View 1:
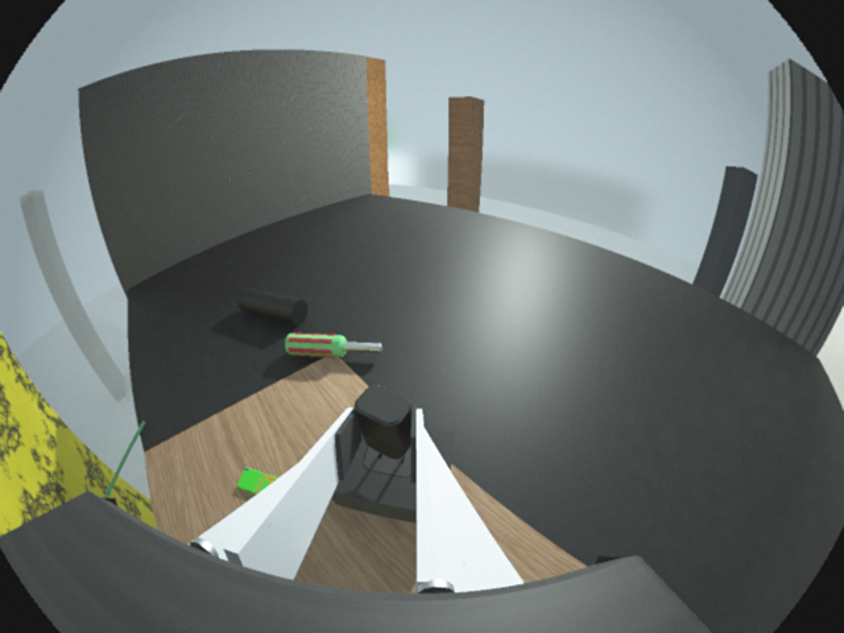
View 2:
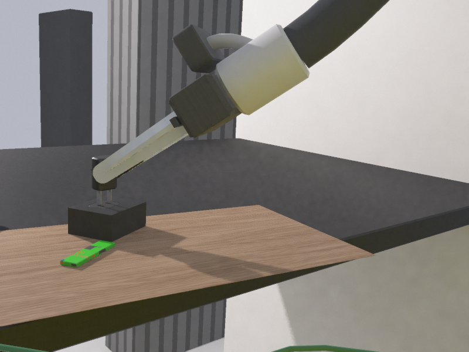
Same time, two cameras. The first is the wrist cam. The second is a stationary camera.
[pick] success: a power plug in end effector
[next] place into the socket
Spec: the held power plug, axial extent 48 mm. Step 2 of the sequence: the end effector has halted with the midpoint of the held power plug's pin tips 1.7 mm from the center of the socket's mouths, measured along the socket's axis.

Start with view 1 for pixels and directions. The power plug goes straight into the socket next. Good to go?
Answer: Not yet. Twist the power plug 19° counterclockwise, as seen from its top. Then push it straight in.
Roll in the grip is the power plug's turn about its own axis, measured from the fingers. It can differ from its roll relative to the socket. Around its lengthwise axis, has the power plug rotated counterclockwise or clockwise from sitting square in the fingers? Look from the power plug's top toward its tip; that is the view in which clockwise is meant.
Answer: Clockwise
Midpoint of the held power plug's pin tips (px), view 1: (391,454)
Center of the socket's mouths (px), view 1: (391,455)
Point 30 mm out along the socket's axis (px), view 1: (387,427)
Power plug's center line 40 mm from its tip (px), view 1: (384,413)
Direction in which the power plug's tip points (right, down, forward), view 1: [0.02, 0.81, 0.59]
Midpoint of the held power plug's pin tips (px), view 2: (104,202)
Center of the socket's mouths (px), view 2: (104,204)
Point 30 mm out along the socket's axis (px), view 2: (104,175)
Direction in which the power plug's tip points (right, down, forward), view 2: [-0.06, 0.98, 0.20]
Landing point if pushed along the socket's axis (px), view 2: (104,204)
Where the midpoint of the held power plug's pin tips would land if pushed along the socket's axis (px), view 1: (391,455)
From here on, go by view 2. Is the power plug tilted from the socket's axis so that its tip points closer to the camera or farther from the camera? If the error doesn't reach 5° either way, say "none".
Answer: none
